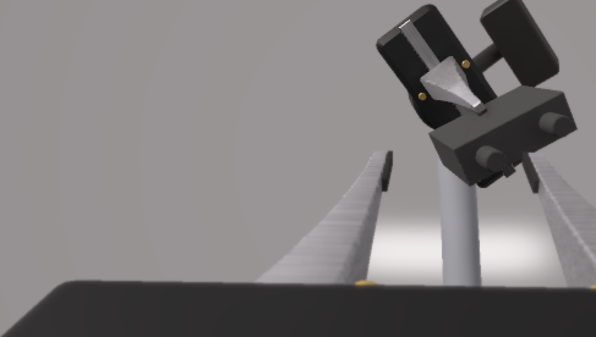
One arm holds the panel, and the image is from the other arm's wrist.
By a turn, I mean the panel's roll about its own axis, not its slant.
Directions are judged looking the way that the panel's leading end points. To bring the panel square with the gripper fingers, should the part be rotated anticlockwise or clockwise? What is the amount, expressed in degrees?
11.1 degrees clockwise
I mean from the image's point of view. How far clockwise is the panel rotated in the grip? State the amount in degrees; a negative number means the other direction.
11.1
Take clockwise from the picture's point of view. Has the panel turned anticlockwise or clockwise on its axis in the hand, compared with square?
Clockwise
